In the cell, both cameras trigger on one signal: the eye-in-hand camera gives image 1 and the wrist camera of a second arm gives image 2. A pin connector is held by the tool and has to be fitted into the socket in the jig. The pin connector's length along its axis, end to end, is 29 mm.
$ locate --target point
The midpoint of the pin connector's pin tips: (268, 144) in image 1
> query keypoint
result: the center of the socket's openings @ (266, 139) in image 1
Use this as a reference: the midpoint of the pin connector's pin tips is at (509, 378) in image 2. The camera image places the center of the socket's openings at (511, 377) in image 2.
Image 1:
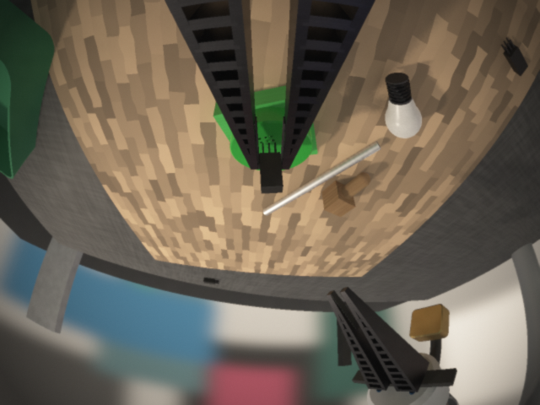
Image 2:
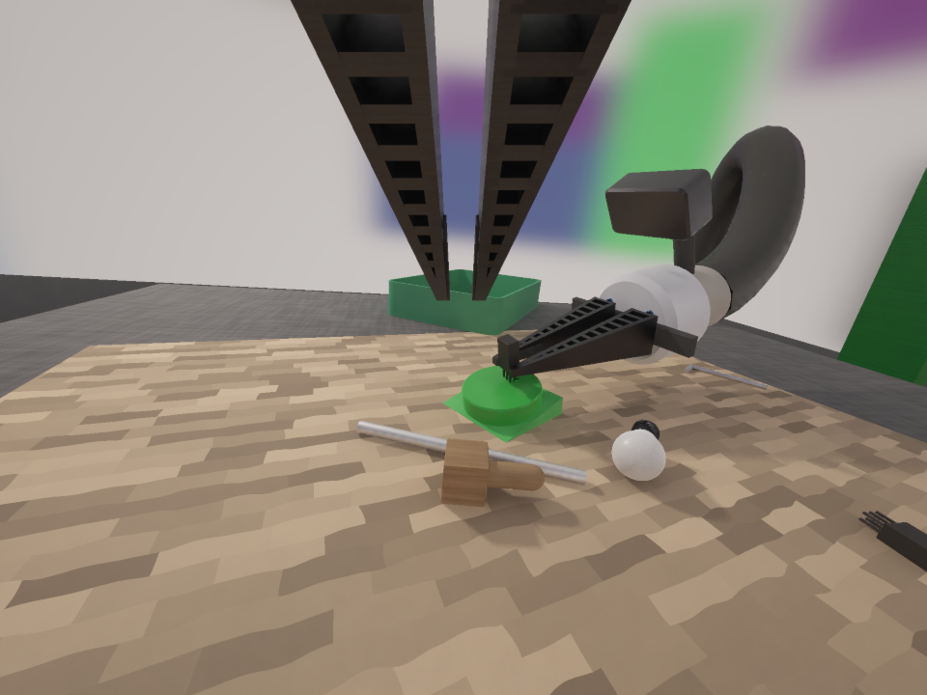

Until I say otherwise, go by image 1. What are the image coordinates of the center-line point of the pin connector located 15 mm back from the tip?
(270, 166)
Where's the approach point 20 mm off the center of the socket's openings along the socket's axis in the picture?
(266, 169)
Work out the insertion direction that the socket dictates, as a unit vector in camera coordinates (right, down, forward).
[-0.02, -0.91, 0.40]
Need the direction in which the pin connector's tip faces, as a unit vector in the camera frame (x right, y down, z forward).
[-0.06, -0.92, 0.38]
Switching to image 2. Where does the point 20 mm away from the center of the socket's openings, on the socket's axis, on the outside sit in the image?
(511, 351)
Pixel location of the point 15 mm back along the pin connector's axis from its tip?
(508, 358)
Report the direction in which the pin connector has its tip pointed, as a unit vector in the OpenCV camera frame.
[0.10, 0.85, 0.51]
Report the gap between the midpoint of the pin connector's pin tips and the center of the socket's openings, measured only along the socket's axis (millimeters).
1.5
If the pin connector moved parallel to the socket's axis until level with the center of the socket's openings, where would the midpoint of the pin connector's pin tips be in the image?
(509, 380)
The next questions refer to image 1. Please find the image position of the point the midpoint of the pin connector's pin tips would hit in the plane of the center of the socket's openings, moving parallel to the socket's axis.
(268, 142)
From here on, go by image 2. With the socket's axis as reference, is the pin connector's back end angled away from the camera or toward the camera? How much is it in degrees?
3° toward
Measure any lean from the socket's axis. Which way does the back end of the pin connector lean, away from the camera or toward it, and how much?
Toward the camera, 3 degrees.
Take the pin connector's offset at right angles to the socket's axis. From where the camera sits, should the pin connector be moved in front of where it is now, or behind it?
behind
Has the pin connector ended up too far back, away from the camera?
No
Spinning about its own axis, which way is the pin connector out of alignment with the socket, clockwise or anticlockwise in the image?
It's out clockwise.
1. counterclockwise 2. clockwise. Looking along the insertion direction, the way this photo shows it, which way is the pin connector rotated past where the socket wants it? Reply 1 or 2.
2
